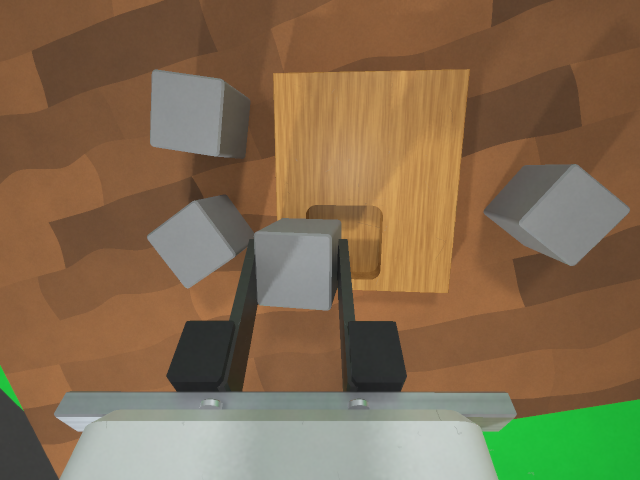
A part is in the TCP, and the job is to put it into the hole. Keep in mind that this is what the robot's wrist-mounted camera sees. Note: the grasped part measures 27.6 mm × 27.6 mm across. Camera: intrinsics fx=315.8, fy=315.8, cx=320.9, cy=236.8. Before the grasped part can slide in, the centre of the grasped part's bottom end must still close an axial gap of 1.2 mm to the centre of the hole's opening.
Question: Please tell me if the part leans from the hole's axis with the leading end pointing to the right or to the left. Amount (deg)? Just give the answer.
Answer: 4.7° right
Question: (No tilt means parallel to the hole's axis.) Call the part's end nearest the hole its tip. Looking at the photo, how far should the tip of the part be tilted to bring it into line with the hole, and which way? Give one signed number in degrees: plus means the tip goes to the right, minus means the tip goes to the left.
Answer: -4.7°
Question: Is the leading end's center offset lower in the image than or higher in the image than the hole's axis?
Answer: lower
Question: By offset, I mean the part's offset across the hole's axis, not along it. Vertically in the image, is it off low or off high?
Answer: Low
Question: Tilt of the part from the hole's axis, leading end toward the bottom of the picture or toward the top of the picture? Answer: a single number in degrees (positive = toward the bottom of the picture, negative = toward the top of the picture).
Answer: 0.2
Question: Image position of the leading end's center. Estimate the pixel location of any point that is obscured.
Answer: [310, 249]
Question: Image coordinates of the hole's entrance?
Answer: [343, 243]
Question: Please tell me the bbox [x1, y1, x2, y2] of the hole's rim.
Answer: [305, 204, 383, 280]
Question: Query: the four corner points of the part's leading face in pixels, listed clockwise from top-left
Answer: [281, 219], [339, 221], [339, 278], [283, 275]
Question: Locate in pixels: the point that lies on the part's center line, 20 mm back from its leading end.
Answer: [300, 261]
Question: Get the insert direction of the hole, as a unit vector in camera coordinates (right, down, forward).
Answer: [0.08, -0.21, 0.97]
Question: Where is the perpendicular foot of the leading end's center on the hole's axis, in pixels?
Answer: [343, 243]
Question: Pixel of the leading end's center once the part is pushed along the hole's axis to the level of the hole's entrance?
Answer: [310, 248]
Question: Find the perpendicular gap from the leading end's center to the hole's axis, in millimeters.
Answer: 15
